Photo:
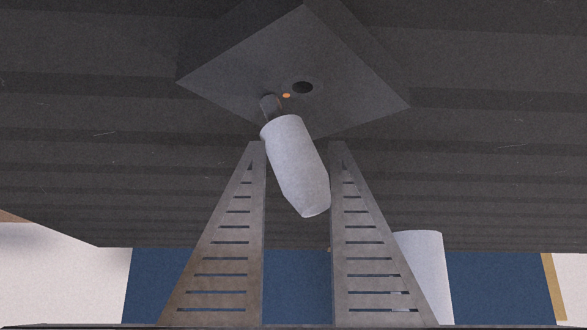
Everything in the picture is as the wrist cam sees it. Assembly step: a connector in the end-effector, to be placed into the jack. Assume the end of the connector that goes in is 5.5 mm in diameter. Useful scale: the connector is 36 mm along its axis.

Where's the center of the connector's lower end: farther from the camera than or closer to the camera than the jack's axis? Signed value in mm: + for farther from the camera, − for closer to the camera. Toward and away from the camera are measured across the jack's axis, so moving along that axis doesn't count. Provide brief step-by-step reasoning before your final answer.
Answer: Tip at (267, 98), jack at (302, 87)
Gap along the axis ≈ 0.9 mm
Pushed straight in, it lands at (267, 95)
Its miss has a component of 9.2 px farther from the camera
Scale that way ≈ 1.95 px/mm
Offset = 9.2 / 1.95 = 4.7 mm
So: +4.7
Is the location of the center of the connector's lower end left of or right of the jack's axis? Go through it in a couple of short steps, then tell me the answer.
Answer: Tip at (267, 98), jack at (302, 87)
Gap along the axis ≈ 0.9 mm
Pushed straight in, it lands at (267, 95)
Its miss has a component of 34.3 px left
Scale that way ≈ 3.56 px/mm
Offset = 34.3 / 3.56 = 9.6 mm
So: left
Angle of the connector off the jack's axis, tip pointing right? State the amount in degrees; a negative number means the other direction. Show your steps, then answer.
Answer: Tip at (267, 98)
30 mm back along its center line: (307, 188)
If it were straight, that would be at (264, 199)
The difference has a component of 42.8 px right
At about 3.93 px/mm, that's 42.8 / 3.93 = 10.9 mm
Its back end leans asin(10.9 / 30) = 21° that way, so its tip points left
So: -21
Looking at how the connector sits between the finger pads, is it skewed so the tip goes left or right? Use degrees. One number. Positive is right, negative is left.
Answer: -21
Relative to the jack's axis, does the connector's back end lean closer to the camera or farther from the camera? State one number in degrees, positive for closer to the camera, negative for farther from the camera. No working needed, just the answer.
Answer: +6
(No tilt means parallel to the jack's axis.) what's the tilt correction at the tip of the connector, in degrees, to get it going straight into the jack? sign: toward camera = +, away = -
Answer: +6°
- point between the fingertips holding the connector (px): (297, 144)
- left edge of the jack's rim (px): (291, 87)
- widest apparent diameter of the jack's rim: 22 px
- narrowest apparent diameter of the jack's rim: 12 px
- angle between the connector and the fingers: 22°
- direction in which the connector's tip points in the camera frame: [-0.36, -0.83, 0.42]
